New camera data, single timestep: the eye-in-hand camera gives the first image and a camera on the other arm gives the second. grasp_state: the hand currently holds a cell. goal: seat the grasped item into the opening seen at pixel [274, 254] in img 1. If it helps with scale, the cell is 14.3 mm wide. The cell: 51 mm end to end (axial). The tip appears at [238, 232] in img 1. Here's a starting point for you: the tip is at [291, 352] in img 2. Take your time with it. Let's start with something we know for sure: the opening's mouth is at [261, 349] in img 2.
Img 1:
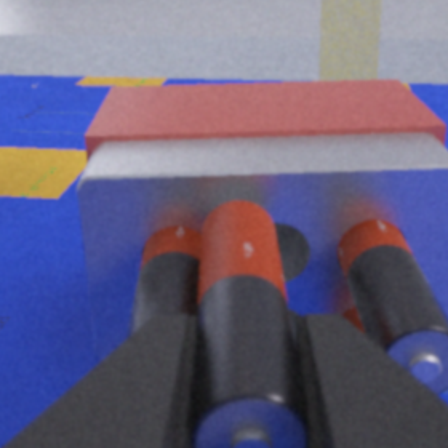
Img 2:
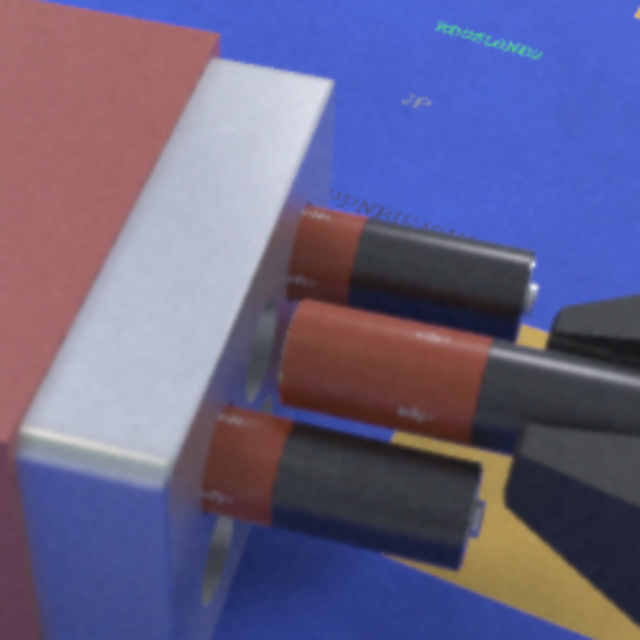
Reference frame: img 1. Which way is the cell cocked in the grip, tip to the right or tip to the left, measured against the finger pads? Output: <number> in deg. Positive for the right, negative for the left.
-2
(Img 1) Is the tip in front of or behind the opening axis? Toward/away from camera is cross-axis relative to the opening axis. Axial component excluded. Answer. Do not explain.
in front
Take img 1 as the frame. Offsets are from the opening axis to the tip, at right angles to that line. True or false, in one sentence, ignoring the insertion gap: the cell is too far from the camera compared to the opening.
False, it is not too far from the camera.
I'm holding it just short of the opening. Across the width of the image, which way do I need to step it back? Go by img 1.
To the right.
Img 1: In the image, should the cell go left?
No
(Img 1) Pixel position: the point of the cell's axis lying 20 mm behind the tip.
[242, 293]
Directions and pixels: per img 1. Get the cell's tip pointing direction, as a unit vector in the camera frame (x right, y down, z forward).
[-0.02, -0.32, 0.95]
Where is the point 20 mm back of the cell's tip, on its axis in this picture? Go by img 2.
[441, 384]
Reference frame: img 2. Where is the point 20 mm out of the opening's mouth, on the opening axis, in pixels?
[401, 380]
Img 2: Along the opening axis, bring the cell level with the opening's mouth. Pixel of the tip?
[246, 342]
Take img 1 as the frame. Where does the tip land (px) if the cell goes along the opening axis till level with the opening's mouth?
[237, 217]
